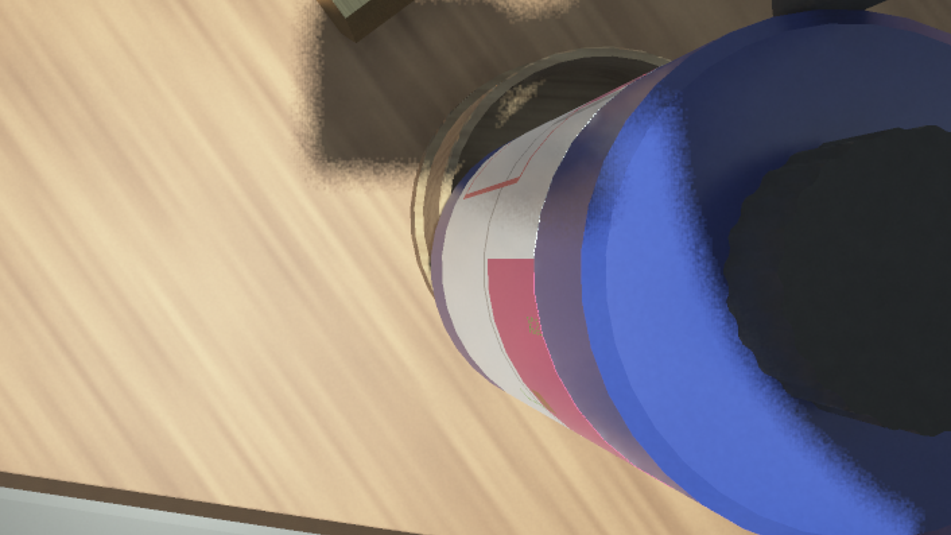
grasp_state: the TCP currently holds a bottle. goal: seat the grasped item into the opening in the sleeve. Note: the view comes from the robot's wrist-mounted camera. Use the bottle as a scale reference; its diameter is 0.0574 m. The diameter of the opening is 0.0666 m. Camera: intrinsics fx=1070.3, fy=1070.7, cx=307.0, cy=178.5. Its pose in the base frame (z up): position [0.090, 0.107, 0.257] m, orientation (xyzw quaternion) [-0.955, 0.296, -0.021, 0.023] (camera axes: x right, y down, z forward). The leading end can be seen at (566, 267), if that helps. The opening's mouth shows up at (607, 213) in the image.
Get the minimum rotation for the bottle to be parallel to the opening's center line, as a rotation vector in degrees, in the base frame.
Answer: [1, -1, 0]
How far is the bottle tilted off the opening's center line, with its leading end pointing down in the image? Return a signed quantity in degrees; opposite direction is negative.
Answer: +1
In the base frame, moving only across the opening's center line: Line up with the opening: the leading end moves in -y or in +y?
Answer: +y
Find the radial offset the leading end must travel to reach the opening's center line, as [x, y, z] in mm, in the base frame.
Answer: [13.9, 4.1, 0.0]
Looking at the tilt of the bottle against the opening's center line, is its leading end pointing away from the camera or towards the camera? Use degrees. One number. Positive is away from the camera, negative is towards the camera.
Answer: 0
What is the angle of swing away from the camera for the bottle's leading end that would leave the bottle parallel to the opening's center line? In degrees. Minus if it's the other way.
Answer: 0
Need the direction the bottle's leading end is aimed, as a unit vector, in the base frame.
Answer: [-0.01, -0.01, -1.00]
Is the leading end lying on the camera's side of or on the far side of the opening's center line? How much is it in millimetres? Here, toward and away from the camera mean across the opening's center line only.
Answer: camera's side, 9.1 mm
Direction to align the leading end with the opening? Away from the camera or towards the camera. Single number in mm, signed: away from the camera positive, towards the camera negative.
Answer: +9.1
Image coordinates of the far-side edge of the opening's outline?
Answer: (764, 213)
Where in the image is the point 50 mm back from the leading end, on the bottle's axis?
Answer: (651, 270)
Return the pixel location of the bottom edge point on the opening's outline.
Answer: (610, 373)
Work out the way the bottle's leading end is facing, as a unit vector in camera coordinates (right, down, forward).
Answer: [-0.03, 0.07, 1.00]
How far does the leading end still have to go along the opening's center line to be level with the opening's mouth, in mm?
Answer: 1.5 mm
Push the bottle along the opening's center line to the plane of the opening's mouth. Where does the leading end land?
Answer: (565, 267)
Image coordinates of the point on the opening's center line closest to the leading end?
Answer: (609, 213)
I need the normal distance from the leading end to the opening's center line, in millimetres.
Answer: 14.5 mm
